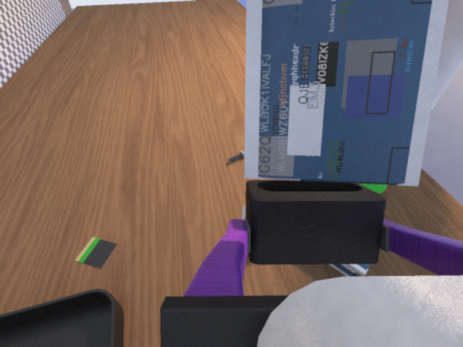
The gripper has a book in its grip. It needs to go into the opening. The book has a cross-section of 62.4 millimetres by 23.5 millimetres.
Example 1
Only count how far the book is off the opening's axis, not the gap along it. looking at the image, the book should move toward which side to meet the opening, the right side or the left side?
the left side
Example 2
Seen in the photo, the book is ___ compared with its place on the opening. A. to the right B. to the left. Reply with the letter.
A
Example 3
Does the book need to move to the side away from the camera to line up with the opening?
Yes
